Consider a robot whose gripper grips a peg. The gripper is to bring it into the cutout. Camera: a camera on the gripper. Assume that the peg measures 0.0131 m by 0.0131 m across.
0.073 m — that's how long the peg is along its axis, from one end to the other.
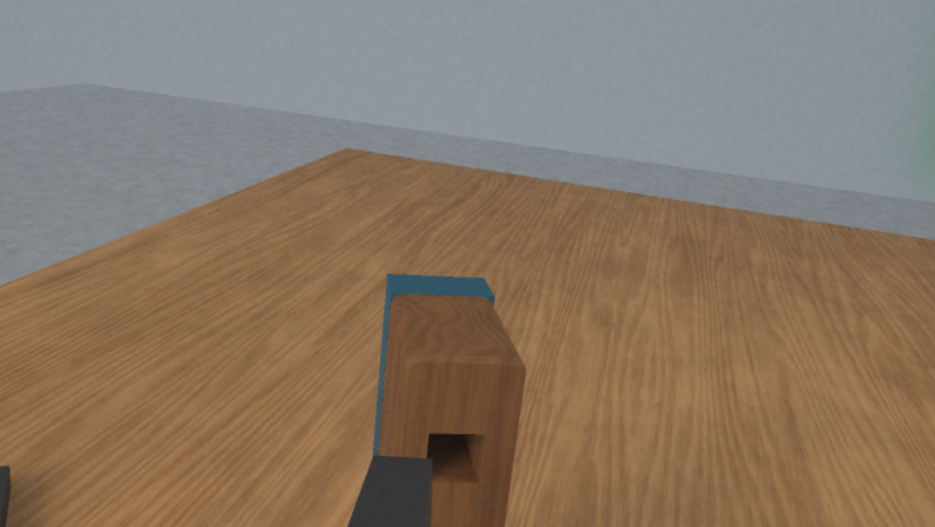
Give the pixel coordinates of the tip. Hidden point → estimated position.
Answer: (402, 487)
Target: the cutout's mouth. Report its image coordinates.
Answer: (454, 458)
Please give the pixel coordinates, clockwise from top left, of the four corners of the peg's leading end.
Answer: (373, 455), (432, 458), (431, 519), (372, 515)
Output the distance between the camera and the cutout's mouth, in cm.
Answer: 20.1 cm
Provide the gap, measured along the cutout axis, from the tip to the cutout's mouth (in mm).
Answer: 27.2
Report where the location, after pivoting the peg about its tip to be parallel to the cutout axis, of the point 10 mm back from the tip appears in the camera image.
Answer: (407, 519)
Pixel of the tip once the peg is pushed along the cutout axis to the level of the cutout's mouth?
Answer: (391, 415)
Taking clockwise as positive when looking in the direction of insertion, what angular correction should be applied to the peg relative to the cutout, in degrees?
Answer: 4°
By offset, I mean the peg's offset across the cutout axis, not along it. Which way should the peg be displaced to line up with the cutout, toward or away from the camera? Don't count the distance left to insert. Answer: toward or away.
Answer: away
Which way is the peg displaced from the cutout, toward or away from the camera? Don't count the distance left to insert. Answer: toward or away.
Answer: toward
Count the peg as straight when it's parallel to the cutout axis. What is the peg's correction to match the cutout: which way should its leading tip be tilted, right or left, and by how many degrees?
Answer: Left, 7 degrees
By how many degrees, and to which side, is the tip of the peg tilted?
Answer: 7° to the right
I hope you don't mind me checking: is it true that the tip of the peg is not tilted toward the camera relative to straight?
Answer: Yes
